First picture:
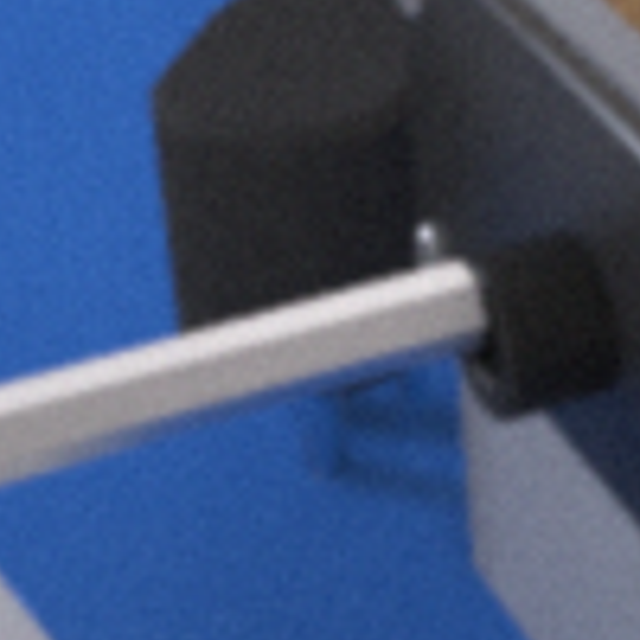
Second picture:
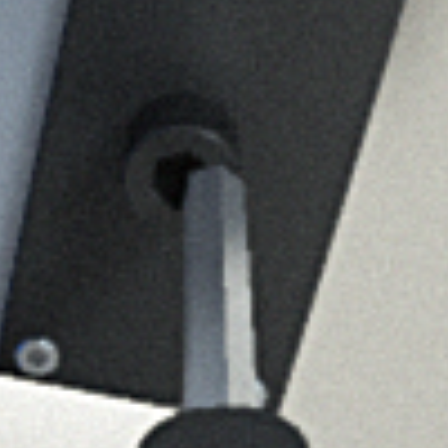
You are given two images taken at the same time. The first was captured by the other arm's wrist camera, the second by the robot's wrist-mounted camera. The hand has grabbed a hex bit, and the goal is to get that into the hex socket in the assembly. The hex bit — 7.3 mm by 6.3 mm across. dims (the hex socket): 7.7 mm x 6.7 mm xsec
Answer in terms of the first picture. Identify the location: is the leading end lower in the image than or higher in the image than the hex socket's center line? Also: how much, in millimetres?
Higher, 3 mm
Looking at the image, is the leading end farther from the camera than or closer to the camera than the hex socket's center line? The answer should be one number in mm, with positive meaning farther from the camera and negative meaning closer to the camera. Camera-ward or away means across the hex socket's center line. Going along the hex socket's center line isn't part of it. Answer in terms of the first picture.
-2
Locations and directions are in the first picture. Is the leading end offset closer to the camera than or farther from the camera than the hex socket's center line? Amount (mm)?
Closer, 2 mm
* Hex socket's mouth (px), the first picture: [478, 342]
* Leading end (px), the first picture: [474, 303]
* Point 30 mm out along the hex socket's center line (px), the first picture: [129, 443]
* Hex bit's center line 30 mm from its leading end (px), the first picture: [120, 402]
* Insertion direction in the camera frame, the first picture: [0.88, -0.22, 0.42]
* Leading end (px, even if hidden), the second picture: [213, 190]
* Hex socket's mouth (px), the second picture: [181, 181]
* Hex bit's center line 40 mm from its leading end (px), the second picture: [218, 371]
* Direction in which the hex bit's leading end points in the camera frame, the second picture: [0.01, -0.46, 0.89]
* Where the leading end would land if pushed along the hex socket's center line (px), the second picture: [213, 189]
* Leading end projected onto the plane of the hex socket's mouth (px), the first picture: [476, 302]
